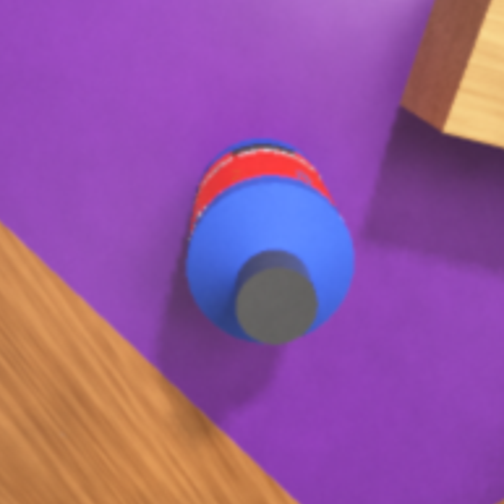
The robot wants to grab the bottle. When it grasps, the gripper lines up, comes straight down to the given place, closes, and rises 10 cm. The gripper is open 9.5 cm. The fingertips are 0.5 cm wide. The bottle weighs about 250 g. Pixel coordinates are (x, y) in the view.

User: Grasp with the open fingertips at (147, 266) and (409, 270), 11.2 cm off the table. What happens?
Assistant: It's held firmly, and lifts cleanly.
